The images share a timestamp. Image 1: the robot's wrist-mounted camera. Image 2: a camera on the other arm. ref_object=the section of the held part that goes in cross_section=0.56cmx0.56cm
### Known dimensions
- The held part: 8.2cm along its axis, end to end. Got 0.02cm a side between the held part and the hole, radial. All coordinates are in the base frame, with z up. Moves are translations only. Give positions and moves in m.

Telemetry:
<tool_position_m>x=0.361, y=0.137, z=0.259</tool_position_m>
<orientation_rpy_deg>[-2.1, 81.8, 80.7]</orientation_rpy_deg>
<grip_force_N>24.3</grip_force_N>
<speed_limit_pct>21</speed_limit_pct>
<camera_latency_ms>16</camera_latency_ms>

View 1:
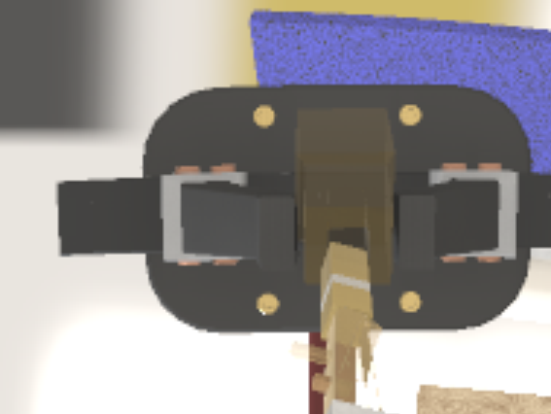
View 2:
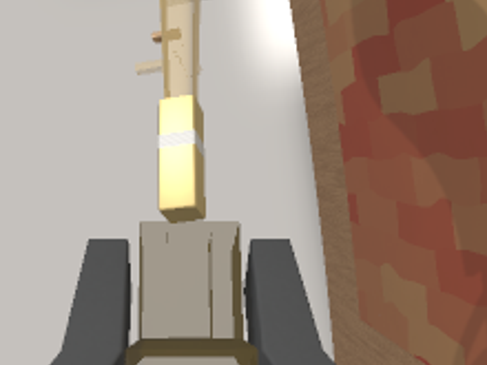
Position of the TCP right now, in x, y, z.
x=0.361, y=0.137, z=0.259
